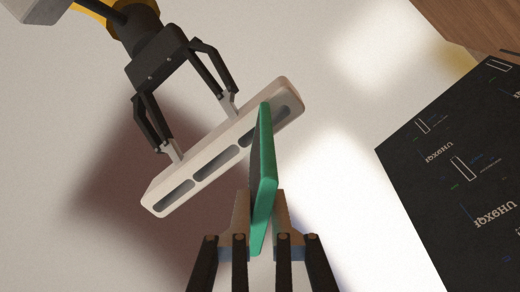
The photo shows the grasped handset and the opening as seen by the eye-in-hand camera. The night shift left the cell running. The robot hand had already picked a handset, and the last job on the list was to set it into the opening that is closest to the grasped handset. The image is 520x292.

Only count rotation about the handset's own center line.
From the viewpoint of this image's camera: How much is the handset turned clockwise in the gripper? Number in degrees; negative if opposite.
11.6
